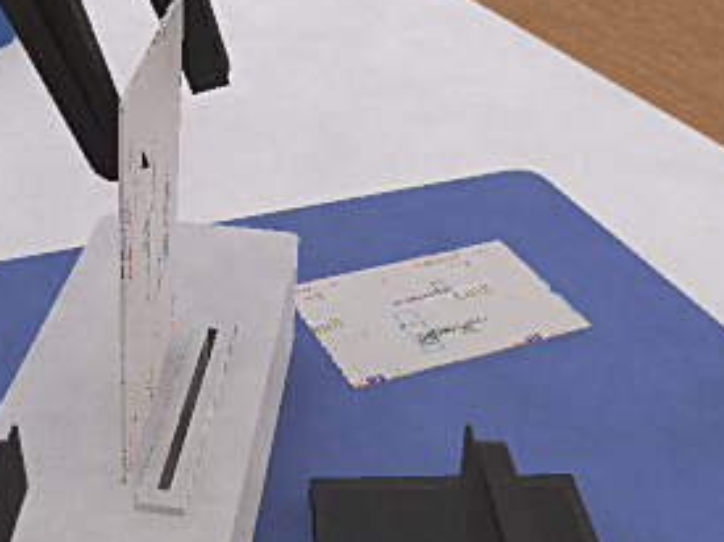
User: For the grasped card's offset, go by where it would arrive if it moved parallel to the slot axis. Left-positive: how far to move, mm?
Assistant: -9.2 mm
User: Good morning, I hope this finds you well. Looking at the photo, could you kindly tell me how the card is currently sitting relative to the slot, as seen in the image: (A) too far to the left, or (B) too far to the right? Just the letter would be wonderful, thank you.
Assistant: A
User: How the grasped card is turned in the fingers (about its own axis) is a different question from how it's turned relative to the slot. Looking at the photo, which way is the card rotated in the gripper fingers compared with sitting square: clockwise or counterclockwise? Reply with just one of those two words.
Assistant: counterclockwise
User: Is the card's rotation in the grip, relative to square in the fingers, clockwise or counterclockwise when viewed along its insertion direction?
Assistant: Counterclockwise
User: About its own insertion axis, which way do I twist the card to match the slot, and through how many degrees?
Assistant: Clockwise, through 2 degrees.
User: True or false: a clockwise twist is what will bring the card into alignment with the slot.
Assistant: True
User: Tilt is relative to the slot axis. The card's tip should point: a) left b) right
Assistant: b
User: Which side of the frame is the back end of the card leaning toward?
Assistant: Right
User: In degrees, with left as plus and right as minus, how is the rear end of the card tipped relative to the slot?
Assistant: -3°
